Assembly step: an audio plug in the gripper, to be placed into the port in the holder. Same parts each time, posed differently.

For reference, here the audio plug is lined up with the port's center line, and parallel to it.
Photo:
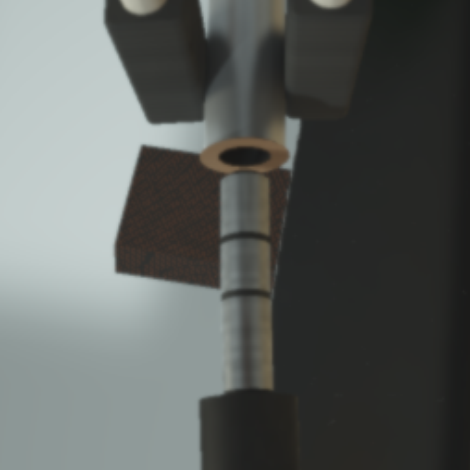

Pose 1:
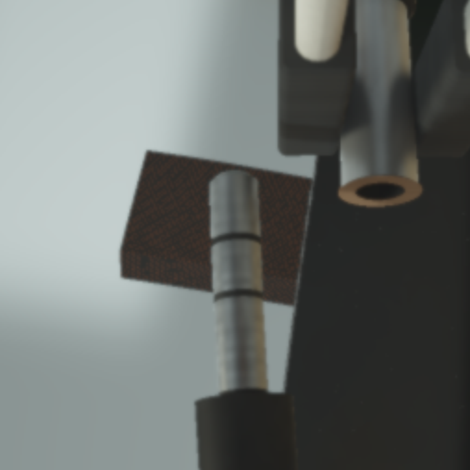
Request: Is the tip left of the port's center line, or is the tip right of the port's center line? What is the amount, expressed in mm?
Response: left, 20.1 mm
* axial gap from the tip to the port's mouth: 0.7 mm

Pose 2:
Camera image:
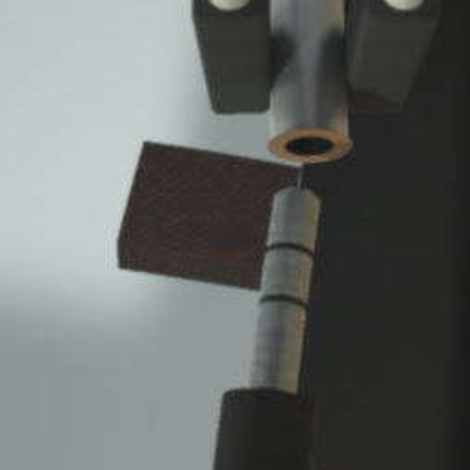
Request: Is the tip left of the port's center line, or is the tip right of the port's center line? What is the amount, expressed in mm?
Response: left, 1.8 mm
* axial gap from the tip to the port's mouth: 7.5 mm
